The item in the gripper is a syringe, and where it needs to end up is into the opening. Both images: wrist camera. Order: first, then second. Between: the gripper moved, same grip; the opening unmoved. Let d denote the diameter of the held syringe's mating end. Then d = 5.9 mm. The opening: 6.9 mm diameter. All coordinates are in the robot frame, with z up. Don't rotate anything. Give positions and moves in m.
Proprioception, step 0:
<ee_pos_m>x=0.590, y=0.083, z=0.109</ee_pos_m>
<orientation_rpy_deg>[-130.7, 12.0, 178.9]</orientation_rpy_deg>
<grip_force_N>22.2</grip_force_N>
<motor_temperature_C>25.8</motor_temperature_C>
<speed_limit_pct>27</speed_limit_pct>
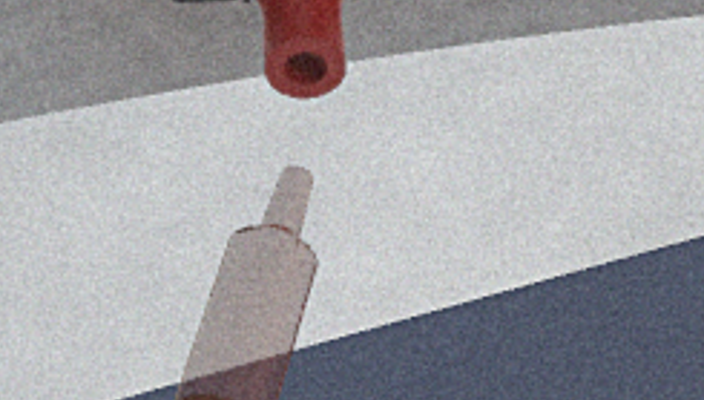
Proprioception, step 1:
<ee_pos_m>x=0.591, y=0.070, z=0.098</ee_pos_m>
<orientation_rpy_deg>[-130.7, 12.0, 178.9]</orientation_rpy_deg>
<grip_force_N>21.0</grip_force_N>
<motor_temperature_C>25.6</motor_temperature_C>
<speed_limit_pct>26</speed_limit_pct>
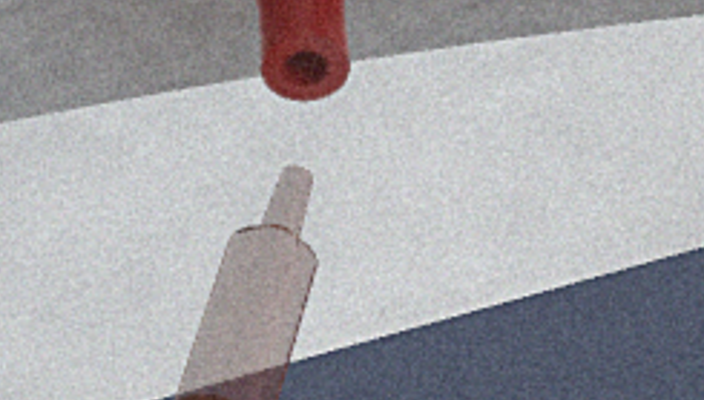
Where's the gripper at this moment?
x=0.591, y=0.070, z=0.098
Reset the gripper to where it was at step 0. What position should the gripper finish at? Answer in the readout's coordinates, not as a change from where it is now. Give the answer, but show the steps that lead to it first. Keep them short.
Now at x=0.591, y=0.070, z=0.098
Move by x=-0.001, y=0.013, z=0.011
x: 0.591 - 0.001 = 0.590
y: 0.070 + 0.013 = 0.083
z: 0.098 + 0.011 = 0.109
Final answer: x=0.590, y=0.083, z=0.109
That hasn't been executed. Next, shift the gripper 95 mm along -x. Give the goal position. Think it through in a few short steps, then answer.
Now at x=0.591, y=0.070, z=0.098
Move by x=-0.095, y=0.000, z=0.000
x: 0.591 - 0.095 = 0.496
y: 0.070 + 0.000 = 0.070
z: 0.098 + 0.000 = 0.098
Final answer: x=0.496, y=0.070, z=0.098
